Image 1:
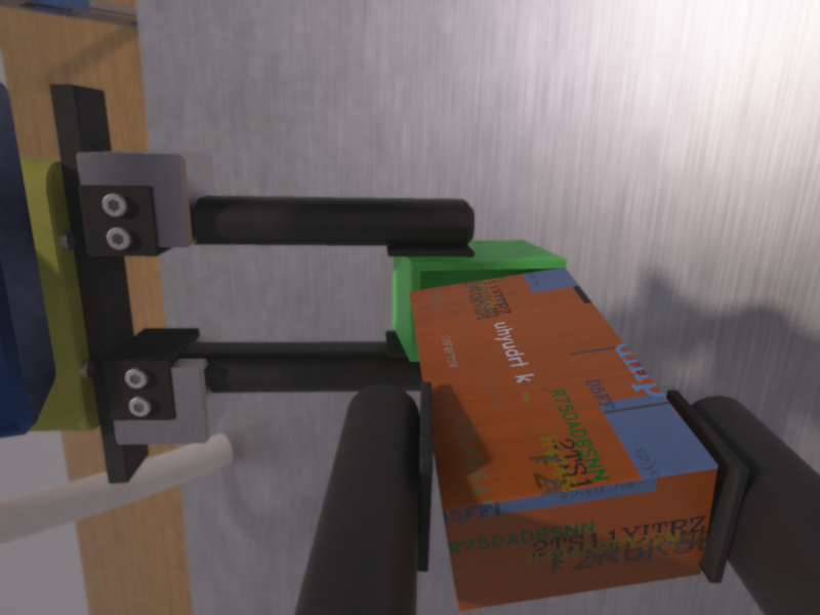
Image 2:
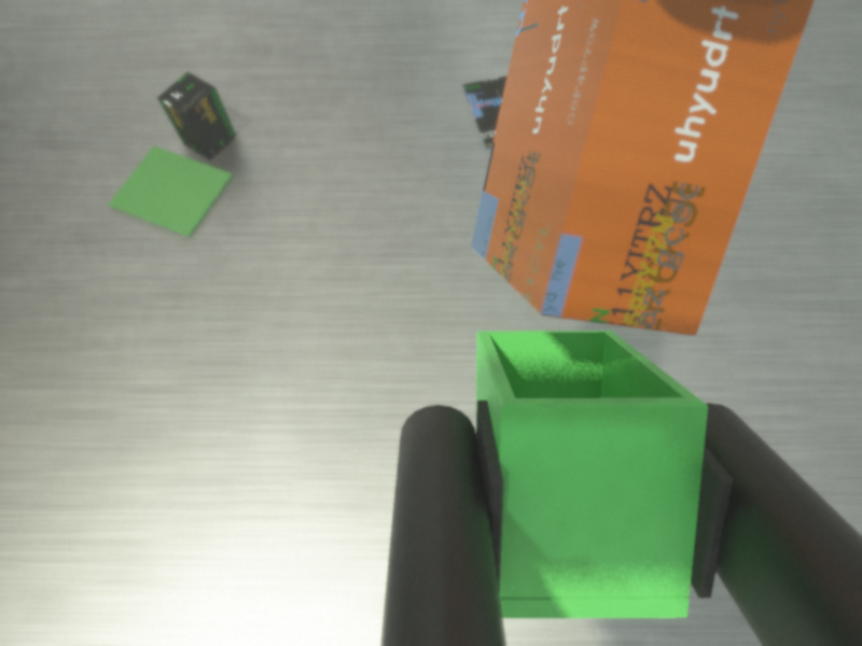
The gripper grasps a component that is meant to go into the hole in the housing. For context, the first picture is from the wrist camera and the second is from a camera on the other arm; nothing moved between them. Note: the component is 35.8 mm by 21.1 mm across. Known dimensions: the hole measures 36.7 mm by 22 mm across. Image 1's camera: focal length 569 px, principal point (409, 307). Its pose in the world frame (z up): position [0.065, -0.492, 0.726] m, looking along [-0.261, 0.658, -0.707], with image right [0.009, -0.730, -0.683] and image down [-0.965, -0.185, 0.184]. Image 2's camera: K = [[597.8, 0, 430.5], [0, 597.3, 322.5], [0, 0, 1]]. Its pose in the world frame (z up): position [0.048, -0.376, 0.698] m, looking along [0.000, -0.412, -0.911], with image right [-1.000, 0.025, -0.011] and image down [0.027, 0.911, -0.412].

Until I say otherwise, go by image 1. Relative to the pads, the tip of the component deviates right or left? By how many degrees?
Left, 5°
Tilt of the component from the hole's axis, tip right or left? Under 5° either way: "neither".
Right
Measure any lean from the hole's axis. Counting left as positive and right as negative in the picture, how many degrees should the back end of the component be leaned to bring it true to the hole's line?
-6°
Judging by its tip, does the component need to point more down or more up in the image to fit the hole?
down
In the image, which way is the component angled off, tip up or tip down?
Tip up
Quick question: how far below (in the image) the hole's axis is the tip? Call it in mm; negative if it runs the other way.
-2
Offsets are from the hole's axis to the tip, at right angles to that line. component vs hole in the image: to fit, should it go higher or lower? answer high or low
low
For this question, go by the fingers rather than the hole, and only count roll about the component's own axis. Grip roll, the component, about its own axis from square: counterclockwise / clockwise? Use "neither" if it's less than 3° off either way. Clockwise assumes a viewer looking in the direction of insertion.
Counterclockwise
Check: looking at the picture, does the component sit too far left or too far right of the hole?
Too far left
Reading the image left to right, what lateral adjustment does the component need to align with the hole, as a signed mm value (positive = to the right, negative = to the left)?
+4 mm
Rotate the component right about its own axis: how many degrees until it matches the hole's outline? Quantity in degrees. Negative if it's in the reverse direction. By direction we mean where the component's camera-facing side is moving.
10
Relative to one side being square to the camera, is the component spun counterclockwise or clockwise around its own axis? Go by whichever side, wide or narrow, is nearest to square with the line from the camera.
Clockwise
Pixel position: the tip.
(490, 319)
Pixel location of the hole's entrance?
(488, 311)
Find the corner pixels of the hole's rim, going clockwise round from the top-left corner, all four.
(420, 271), (559, 268), (551, 347), (418, 354)
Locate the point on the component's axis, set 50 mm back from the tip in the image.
(550, 469)
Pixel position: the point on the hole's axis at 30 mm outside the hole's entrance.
(532, 351)
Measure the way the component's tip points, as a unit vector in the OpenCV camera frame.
[-0.07, -0.46, 0.89]
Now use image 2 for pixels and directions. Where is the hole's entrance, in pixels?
(568, 359)
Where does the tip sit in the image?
(565, 285)
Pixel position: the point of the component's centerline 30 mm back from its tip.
(622, 72)
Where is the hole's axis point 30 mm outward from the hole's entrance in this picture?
(577, 166)
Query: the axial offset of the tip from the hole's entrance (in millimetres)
13 mm
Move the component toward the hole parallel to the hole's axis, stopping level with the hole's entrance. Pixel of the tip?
(561, 366)
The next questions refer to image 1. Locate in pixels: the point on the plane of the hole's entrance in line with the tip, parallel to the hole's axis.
(475, 304)
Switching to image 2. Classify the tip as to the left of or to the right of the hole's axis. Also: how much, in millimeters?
Left, 1 mm
